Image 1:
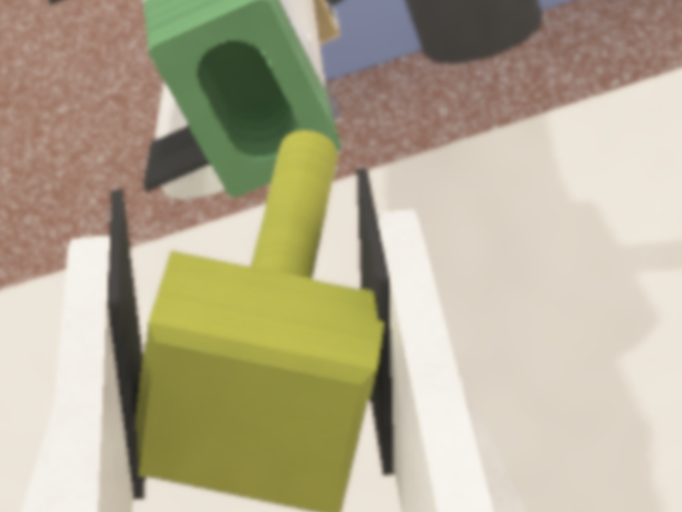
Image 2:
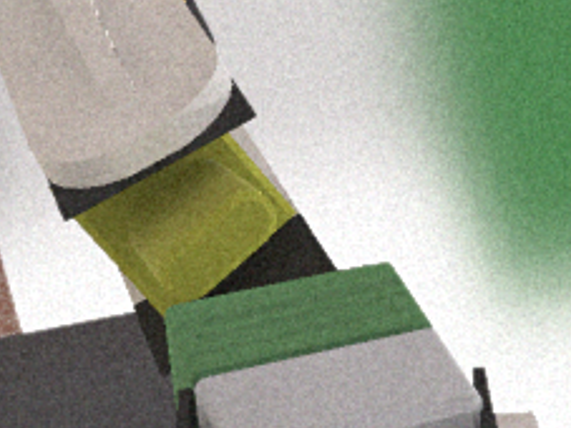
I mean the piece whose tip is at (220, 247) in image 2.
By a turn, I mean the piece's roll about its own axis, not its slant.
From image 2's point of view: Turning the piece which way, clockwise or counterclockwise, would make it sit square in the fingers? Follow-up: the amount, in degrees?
10° clockwise
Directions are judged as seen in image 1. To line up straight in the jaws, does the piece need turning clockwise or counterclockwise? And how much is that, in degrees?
10° counterclockwise
